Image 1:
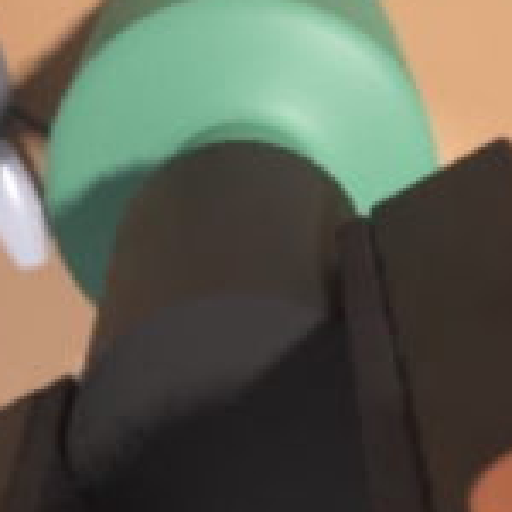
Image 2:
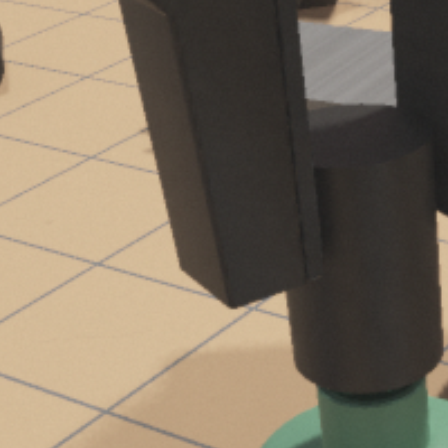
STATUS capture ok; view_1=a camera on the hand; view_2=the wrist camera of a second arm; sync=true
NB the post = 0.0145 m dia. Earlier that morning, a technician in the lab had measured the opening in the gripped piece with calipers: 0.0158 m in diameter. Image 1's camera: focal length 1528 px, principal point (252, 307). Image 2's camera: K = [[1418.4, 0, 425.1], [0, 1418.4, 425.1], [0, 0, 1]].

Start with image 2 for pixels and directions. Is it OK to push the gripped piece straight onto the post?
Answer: Yes. It's lined up and straight, so guide it straight on.
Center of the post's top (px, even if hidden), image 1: (241, 247)
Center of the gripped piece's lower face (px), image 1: (241, 262)
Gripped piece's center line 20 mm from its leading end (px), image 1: (238, 375)
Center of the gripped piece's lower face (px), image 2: (369, 354)
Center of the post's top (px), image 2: (370, 376)
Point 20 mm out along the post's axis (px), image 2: (358, 237)
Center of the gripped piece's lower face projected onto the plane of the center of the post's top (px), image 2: (370, 376)
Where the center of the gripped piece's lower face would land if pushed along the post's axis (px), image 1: (241, 247)
